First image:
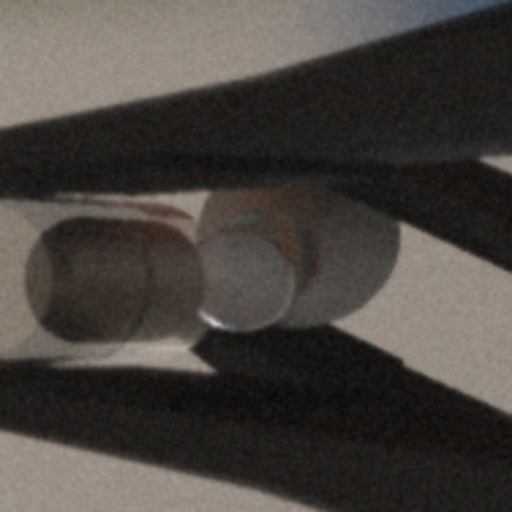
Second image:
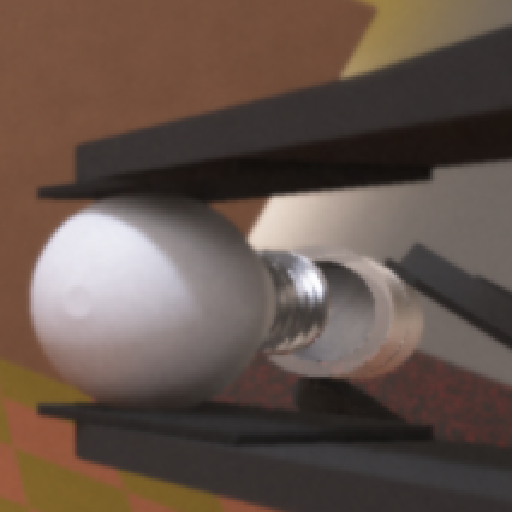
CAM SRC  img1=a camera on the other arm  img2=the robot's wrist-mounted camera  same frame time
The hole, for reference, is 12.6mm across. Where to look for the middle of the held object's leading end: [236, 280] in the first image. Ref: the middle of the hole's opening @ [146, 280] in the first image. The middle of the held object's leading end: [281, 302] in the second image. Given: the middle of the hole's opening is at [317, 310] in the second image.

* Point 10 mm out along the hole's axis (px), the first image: [196, 281]
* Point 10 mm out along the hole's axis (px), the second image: [300, 306]
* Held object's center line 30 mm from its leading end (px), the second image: [120, 301]
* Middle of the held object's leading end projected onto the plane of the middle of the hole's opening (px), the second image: [315, 310]
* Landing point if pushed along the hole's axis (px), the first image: [144, 279]
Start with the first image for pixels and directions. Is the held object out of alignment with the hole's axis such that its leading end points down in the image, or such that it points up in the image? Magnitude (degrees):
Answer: Down, 12.3 degrees
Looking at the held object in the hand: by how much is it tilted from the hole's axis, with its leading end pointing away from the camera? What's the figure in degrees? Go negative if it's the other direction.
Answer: -11.9
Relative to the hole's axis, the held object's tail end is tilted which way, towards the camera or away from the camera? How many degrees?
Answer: Away, 11.9 degrees
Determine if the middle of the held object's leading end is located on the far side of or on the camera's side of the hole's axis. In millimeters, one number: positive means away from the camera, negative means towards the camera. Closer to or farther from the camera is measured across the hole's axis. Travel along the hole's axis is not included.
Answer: 0.2
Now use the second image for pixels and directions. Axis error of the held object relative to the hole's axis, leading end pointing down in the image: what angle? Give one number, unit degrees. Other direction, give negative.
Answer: -2.1
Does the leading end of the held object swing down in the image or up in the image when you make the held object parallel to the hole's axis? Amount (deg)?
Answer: Down, 2.1 degrees
